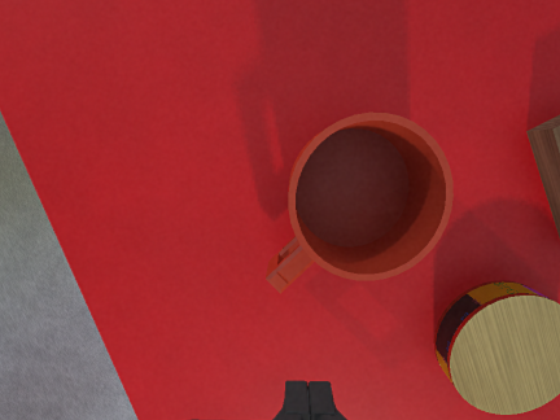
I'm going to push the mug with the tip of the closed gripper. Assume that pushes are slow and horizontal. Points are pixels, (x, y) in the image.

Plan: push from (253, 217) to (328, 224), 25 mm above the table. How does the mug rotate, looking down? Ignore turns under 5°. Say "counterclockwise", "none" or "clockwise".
counterclockwise
